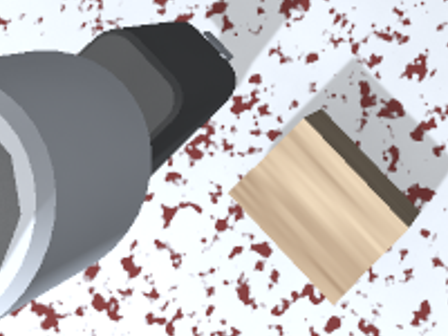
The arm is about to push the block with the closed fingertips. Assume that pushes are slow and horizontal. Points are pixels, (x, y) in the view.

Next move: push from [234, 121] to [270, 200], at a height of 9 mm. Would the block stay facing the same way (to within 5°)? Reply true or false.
false
